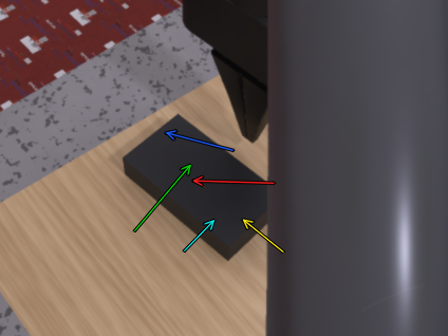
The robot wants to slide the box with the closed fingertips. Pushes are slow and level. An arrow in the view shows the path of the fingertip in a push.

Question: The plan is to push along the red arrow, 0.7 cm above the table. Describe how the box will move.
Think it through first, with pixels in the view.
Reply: The push goes from (274, 183) to (193, 180).
In the view, it goes mostly left.
The center of mass is at (201, 184).
The push's line passes through the center of mass.
Pushing left, through the center of mass, slides it with almost no turn.
Answer: It slides along with almost no turn.
